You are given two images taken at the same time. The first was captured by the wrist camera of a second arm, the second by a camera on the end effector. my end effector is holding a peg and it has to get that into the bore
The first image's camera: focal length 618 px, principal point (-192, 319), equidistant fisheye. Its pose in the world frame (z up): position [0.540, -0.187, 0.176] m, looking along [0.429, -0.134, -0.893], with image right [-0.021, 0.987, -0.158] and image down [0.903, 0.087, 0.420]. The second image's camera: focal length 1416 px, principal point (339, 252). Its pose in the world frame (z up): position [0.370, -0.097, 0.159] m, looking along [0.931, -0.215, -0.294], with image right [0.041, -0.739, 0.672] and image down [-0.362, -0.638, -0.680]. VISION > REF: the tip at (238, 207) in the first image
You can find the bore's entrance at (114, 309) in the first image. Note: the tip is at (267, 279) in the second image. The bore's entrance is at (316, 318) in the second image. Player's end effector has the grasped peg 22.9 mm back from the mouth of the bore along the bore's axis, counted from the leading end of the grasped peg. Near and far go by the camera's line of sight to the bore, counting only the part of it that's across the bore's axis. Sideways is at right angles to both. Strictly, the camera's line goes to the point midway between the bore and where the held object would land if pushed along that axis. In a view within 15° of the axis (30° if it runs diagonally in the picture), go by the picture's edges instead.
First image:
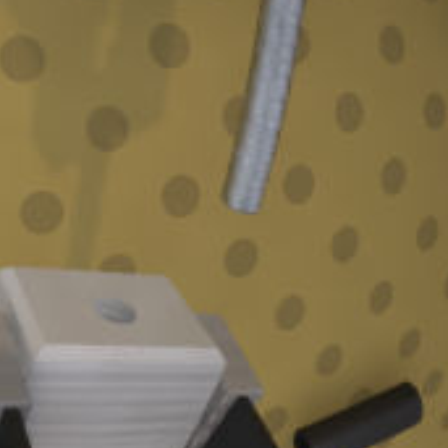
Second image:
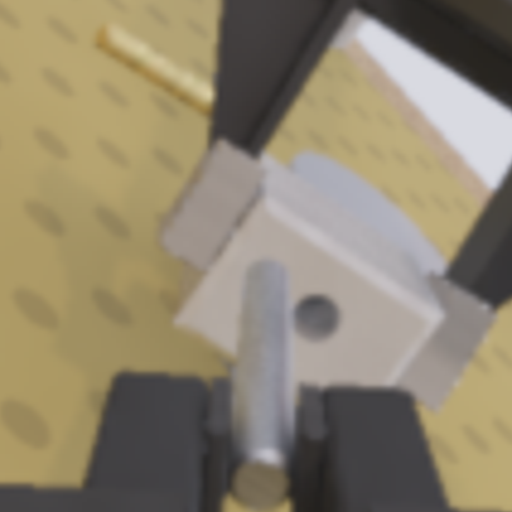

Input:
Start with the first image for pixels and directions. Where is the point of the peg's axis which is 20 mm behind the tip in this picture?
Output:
(269, 80)
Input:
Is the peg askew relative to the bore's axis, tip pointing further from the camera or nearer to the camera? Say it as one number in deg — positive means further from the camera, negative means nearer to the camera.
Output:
-2
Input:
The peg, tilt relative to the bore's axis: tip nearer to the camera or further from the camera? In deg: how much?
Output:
2 deg nearer
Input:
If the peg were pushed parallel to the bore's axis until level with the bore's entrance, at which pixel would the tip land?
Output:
(194, 331)
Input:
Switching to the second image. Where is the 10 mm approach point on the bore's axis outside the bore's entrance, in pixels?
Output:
(319, 336)
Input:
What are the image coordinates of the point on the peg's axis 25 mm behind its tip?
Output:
(265, 336)
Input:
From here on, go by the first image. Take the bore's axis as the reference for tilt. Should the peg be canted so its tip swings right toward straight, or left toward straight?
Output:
Left
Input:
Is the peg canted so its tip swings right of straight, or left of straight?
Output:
Right
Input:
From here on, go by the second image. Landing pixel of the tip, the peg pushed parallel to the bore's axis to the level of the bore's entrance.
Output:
(264, 243)
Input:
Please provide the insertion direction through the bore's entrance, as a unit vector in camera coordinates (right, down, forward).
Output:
[-0.06, -0.23, 0.97]
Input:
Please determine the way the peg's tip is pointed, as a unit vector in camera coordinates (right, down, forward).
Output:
[-0.04, -0.26, 0.96]
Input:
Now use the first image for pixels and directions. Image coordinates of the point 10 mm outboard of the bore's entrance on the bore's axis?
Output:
(130, 257)
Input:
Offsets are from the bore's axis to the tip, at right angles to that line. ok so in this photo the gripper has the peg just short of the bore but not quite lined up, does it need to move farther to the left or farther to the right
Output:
farther to the left
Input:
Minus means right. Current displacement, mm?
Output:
-14.3 mm
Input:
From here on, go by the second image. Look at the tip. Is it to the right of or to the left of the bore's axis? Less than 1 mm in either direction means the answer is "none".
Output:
left
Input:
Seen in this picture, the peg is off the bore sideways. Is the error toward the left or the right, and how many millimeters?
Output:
Toward the left, 8.0 mm
